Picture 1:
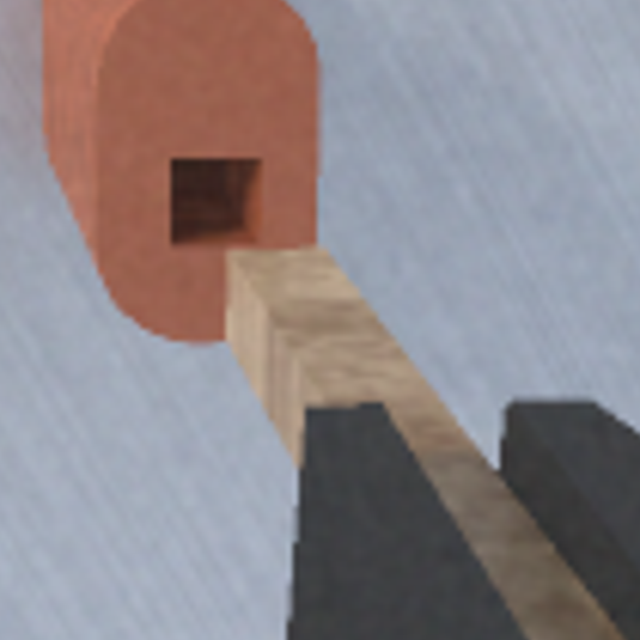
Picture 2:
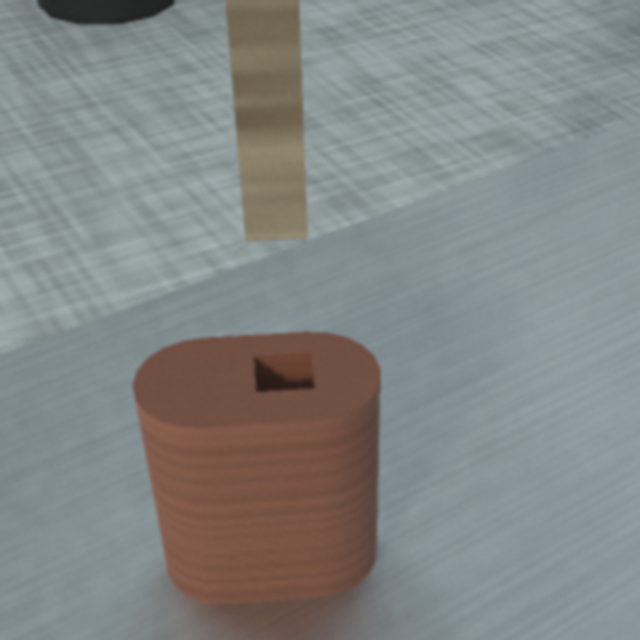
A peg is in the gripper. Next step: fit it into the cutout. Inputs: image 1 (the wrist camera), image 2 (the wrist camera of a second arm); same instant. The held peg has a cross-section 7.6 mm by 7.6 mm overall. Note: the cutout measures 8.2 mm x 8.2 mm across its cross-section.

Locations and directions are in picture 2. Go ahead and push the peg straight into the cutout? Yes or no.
Yes. It's lined up and straight, so slide it straight in.
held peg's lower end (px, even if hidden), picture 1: (274,292)
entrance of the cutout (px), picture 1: (215,202)
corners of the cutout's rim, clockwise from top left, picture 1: (170,158), (262,157), (260,244), (169,246)
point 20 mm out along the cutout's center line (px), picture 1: (266,279)
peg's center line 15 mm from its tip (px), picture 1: (322,366)
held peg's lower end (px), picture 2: (275,225)
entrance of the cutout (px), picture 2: (284,372)
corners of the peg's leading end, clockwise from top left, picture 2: (247,213), (300,210), (304,238), (249,241)
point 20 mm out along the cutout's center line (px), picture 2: (276,246)
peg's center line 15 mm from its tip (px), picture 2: (268,108)
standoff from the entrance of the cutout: 23.0 mm
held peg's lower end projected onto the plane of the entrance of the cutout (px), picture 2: (284,372)
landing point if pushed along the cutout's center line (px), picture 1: (214,201)
